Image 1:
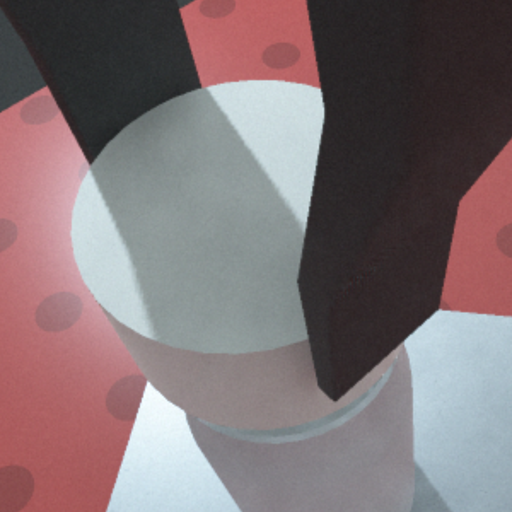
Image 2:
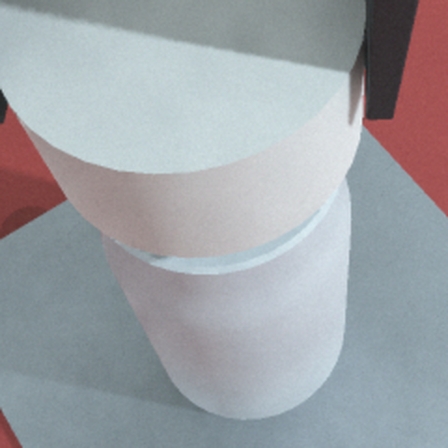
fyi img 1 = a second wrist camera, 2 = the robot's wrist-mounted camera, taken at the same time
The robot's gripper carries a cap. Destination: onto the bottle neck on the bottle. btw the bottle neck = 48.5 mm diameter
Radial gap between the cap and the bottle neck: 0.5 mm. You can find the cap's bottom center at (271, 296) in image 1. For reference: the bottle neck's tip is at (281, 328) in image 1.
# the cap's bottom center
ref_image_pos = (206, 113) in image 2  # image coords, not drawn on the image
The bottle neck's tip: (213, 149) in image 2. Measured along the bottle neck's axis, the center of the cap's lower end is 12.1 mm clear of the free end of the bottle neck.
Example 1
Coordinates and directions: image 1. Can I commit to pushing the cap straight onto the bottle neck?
Yes. It's lined up and straight, so push it straight on.

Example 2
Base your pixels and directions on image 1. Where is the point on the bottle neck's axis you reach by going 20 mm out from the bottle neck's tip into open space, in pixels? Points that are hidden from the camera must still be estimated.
(264, 272)

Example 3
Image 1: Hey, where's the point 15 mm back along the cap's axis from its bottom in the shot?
(258, 250)

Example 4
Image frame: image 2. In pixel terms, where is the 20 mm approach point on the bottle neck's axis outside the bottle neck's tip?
(200, 87)

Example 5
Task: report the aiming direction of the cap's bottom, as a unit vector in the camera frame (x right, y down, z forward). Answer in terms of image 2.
[0.01, 0.50, 0.87]

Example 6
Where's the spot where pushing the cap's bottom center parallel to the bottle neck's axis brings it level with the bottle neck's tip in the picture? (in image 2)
(213, 149)

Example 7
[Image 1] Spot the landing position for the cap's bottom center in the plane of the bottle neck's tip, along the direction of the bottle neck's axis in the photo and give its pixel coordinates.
(280, 328)
